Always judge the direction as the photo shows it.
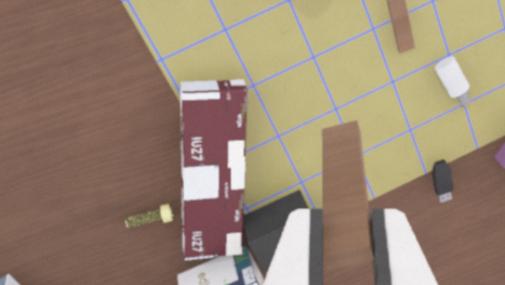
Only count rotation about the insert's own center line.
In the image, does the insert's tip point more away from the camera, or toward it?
away

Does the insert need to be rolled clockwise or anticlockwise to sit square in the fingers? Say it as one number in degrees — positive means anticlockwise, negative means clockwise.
-16

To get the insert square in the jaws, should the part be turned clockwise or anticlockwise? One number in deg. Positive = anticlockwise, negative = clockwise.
-16
